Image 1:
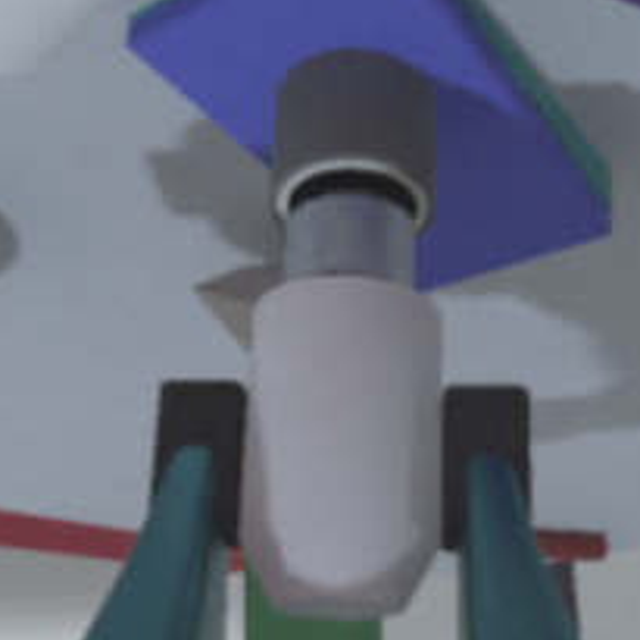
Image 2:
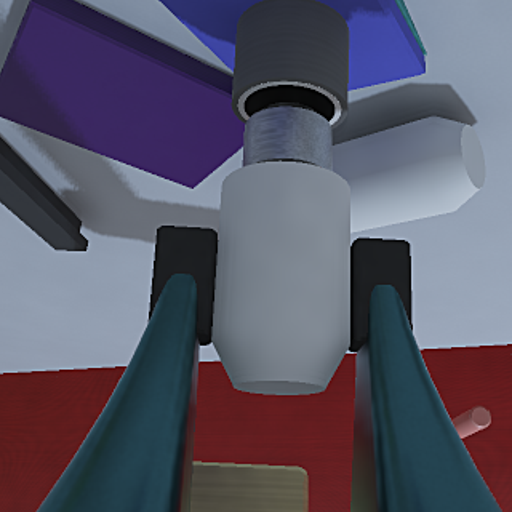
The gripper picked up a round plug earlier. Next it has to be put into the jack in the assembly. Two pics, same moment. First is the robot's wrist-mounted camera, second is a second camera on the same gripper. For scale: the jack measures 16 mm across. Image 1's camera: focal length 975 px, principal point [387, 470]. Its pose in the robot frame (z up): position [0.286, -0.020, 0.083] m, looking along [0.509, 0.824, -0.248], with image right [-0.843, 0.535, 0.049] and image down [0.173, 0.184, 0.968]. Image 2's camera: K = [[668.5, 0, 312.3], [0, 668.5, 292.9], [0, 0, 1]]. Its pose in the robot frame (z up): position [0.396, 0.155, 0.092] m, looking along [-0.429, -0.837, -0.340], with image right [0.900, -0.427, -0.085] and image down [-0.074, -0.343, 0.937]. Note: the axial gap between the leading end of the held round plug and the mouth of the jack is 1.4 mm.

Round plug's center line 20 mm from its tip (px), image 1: [346, 368]
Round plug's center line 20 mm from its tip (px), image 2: [285, 224]
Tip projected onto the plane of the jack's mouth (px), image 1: [352, 203]
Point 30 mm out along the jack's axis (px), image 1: [345, 438]
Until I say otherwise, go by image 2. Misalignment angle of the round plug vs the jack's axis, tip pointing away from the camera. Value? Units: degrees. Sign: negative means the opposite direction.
+3
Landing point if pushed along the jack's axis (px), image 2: [289, 112]
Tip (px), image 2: [288, 119]
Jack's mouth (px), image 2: [289, 109]
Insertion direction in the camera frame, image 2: [0.03, -0.97, 0.24]
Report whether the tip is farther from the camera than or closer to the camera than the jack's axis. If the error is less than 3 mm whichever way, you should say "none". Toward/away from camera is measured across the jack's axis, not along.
none
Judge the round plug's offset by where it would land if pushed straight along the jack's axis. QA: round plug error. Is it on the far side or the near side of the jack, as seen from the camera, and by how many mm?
Far side, 1 mm
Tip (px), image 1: [352, 214]
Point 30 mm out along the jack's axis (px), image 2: [281, 274]
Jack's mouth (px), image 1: [352, 208]
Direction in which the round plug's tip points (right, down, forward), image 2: [0.02, -0.96, 0.29]
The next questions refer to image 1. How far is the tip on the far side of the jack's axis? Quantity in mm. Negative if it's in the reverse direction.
-1
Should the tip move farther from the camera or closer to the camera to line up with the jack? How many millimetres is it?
1 mm farther
